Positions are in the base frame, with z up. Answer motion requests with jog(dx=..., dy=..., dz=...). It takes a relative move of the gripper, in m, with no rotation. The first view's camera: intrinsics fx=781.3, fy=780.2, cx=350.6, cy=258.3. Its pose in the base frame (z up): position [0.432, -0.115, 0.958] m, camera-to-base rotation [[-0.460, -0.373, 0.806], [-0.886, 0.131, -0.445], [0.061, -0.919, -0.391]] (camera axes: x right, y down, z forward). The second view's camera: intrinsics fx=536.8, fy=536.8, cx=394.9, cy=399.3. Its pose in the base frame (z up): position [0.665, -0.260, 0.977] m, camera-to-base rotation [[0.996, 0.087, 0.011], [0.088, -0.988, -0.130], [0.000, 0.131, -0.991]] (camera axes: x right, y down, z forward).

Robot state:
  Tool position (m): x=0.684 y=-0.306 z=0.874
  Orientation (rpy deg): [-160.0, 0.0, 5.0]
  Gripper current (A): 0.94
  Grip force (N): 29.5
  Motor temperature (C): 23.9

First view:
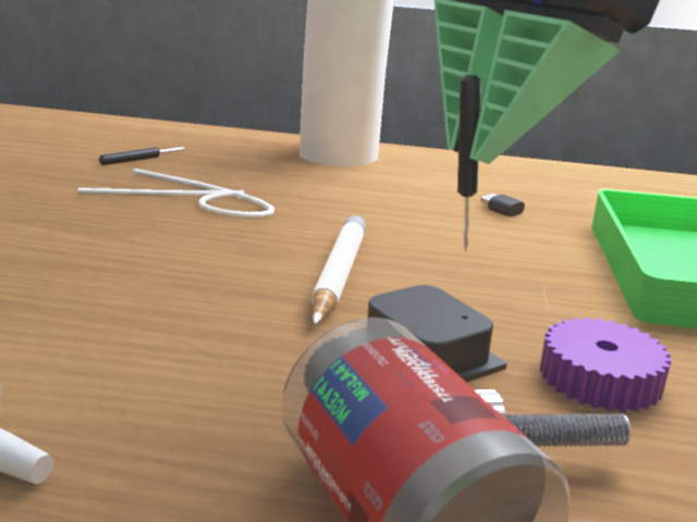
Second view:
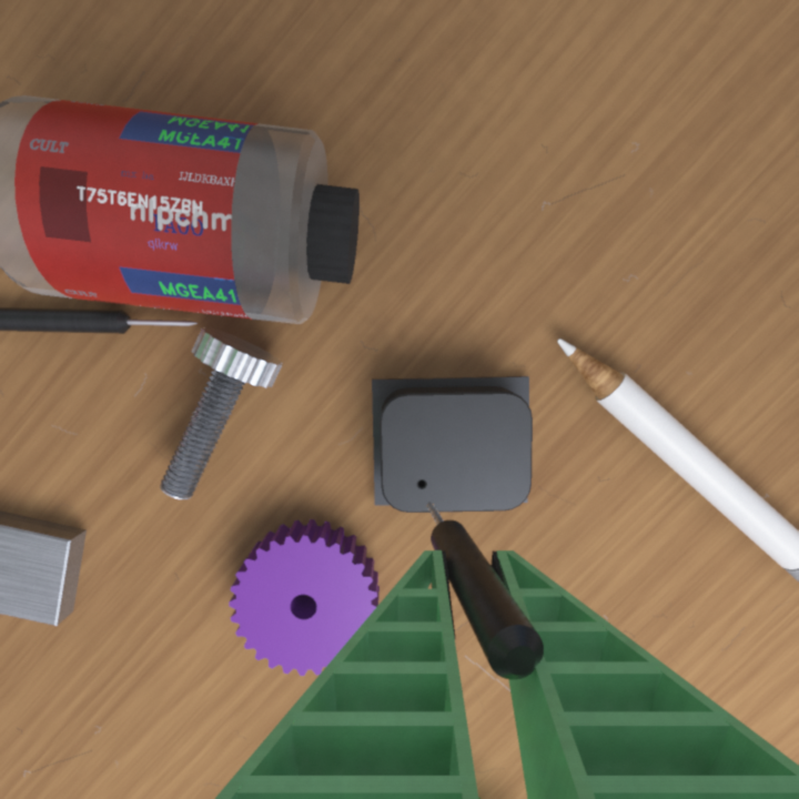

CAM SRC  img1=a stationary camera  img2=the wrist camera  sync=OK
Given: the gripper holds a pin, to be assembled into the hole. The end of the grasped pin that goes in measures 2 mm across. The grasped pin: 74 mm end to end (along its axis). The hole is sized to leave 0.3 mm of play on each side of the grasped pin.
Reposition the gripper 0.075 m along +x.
jog(dx=0.075, dy=0.000, dz=0.000)

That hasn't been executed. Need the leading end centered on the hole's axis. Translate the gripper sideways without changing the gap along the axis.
jog(dx=0.000, dy=-0.004, dz=0.000)
